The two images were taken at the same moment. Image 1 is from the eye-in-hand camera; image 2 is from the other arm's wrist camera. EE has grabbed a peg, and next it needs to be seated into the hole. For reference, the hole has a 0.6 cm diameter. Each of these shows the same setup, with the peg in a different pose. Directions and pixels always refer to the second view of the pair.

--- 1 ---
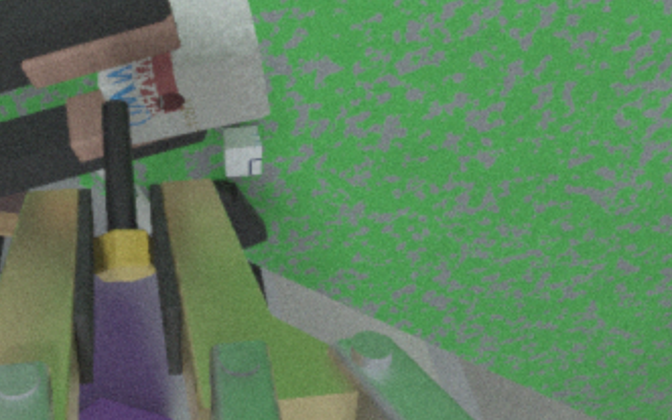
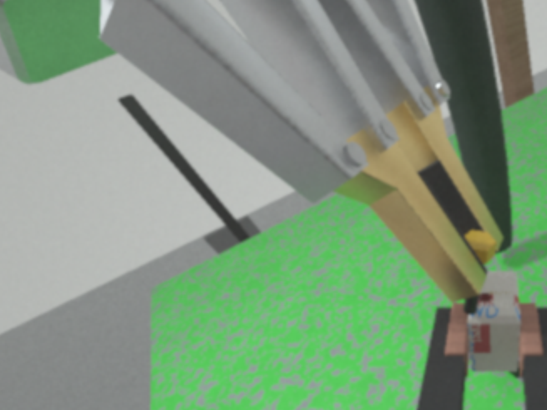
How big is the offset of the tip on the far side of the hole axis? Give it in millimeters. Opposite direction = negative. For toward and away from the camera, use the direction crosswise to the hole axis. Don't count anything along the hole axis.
-9.6
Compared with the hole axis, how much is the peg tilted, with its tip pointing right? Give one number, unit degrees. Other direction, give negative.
-8
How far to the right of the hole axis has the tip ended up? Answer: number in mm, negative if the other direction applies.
-6.1
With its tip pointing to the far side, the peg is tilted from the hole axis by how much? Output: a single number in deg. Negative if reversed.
2
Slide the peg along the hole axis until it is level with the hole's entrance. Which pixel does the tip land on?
(470, 314)

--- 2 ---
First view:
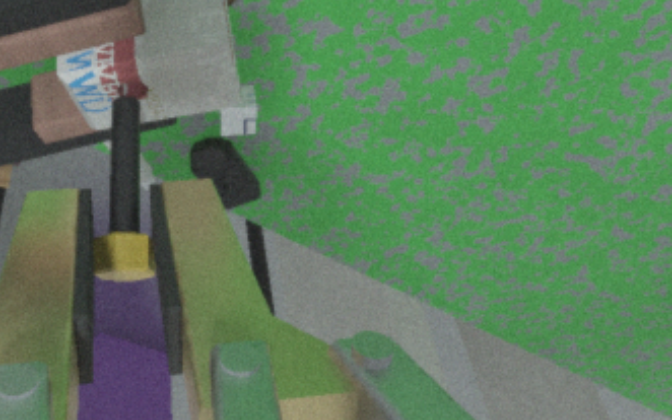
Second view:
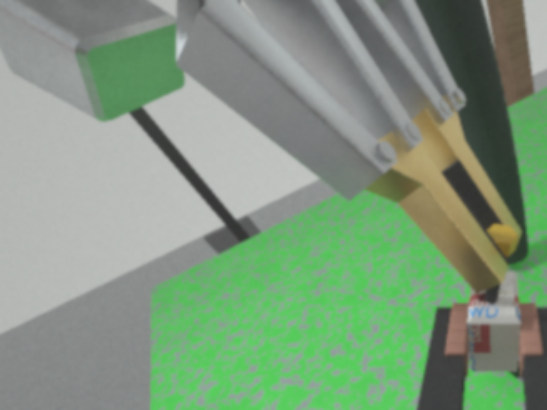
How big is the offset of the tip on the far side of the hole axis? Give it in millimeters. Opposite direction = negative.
-2.1
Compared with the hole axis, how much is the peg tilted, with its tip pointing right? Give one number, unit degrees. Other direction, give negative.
-7
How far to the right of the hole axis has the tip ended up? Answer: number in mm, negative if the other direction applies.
2.4
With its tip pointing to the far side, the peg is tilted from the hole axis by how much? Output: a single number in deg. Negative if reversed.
4
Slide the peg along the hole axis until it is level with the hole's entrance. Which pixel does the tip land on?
(490, 300)

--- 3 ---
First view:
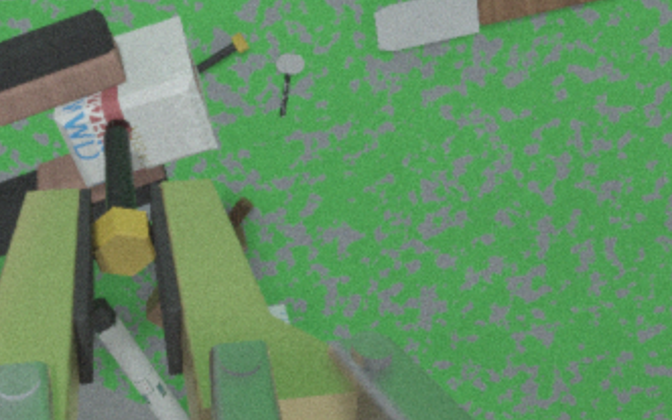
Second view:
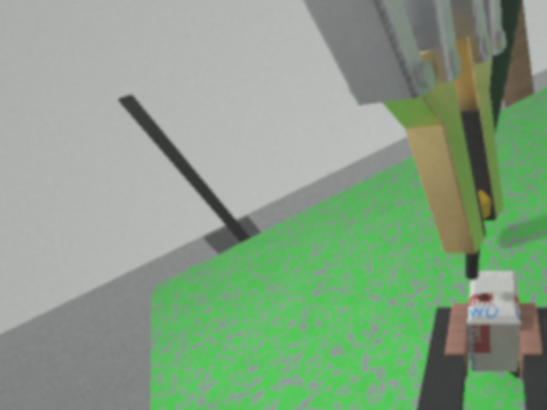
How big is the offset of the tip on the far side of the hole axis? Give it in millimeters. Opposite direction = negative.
1.5
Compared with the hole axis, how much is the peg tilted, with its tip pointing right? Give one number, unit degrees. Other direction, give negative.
-4
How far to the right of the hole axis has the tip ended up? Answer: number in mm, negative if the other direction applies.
-4.8
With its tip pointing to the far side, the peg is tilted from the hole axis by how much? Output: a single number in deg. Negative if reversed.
0
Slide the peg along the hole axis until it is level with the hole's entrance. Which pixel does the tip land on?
(473, 295)

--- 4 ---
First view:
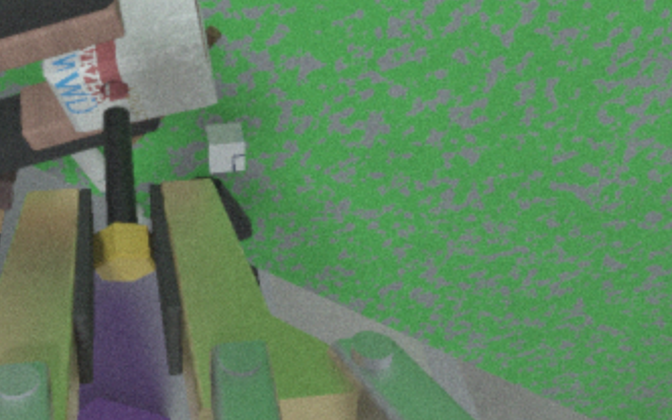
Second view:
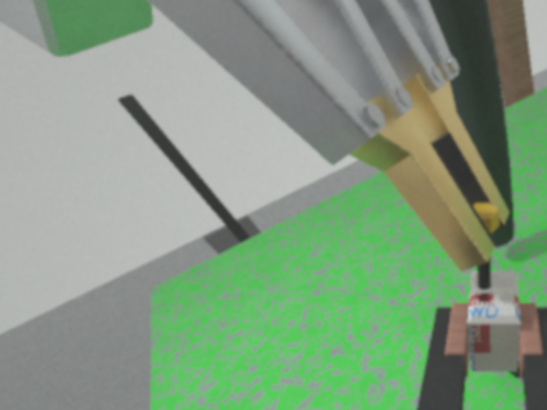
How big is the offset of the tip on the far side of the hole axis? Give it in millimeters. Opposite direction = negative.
0.0
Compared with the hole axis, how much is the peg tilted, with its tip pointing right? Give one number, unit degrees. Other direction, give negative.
0
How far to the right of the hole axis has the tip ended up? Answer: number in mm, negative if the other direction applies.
0.0
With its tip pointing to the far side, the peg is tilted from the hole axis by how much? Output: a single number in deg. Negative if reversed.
0
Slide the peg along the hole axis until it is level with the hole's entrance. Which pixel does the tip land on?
(484, 297)

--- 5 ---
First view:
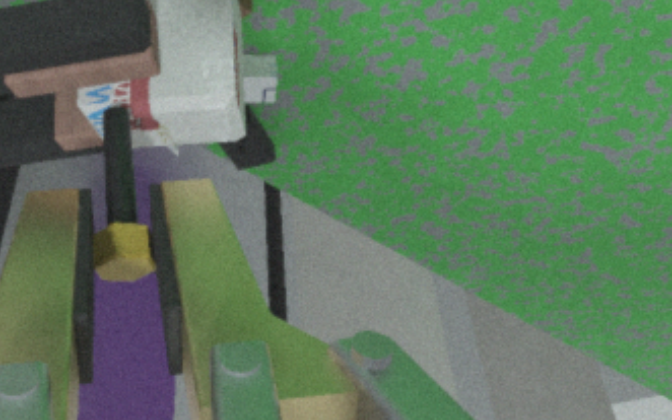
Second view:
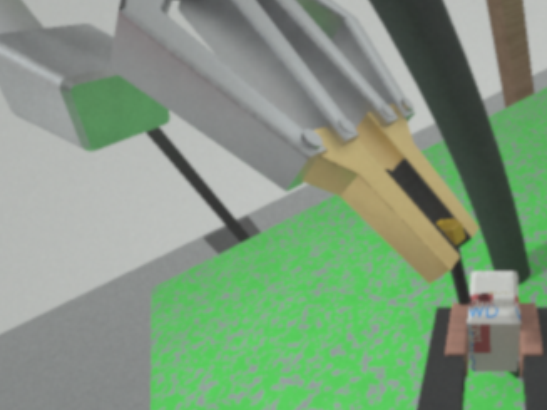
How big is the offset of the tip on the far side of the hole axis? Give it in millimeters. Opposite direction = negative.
-3.5
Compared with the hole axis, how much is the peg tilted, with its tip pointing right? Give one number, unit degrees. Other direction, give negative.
8
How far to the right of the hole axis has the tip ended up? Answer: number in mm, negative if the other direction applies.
-8.0
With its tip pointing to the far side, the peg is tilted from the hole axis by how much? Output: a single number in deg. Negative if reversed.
-9
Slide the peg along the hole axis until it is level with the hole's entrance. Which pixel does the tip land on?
(465, 304)
